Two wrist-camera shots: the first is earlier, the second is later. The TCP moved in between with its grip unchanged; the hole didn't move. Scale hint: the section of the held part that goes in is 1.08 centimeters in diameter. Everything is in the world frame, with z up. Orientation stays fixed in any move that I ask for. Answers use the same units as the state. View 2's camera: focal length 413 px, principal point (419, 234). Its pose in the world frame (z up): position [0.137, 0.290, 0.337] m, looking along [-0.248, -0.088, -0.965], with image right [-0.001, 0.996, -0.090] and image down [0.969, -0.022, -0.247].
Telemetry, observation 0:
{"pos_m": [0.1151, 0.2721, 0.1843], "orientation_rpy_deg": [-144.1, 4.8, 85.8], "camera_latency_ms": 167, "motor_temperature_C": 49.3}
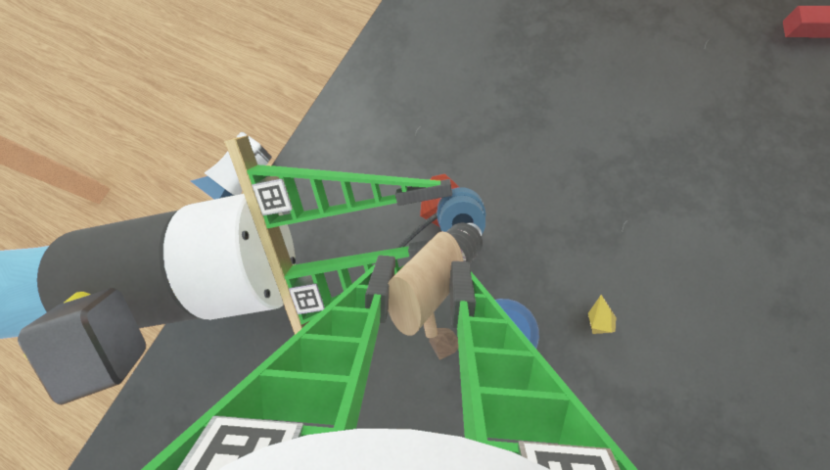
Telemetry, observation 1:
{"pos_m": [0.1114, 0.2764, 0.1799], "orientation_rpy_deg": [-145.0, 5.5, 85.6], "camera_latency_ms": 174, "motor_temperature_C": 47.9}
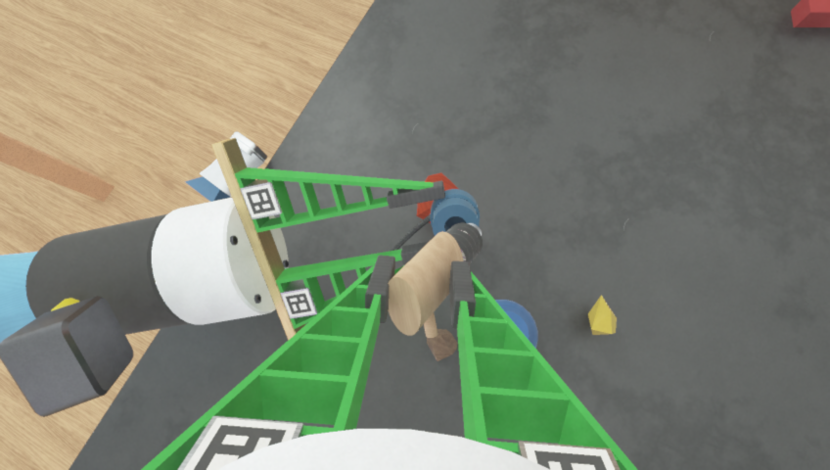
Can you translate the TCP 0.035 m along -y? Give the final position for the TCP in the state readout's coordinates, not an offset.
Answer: [0.1114, 0.2414, 0.1799]
